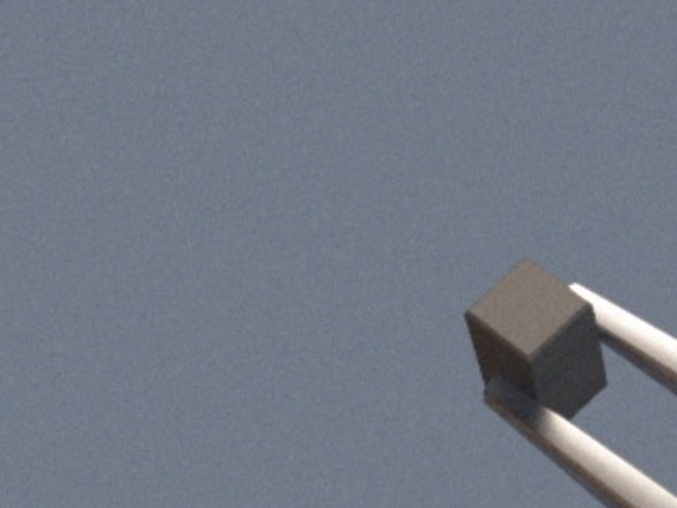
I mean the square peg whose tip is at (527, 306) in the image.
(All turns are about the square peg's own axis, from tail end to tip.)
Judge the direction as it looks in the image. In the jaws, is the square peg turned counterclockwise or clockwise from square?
Clockwise
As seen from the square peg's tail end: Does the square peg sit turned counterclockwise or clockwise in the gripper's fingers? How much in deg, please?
7° counterclockwise
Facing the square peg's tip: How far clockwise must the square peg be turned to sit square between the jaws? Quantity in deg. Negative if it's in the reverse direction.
-7
